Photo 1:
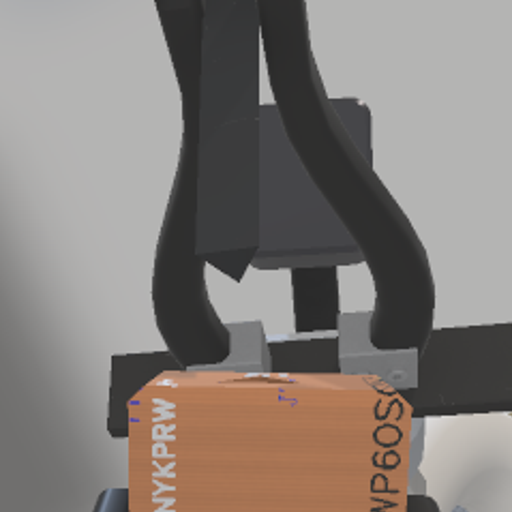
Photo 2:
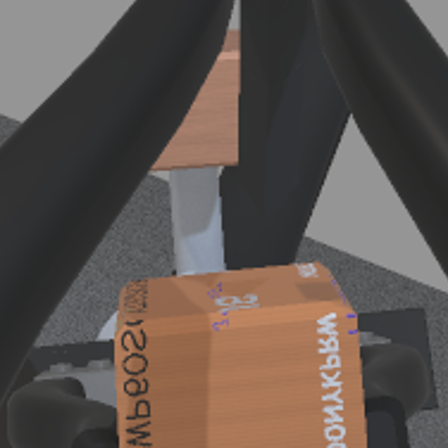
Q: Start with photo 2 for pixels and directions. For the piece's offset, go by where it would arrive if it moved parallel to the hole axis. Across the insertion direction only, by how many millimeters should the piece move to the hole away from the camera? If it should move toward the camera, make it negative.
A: +9.0 mm

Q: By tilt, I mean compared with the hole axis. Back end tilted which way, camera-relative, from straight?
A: Toward the camera.

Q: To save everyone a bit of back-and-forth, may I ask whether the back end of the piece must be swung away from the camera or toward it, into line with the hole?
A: Away

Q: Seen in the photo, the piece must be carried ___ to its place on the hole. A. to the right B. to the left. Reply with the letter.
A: B

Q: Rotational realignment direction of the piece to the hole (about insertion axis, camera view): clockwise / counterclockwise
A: counterclockwise

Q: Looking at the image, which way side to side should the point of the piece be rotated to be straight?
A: Right

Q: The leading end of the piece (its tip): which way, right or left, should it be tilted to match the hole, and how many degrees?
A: Right, 4°
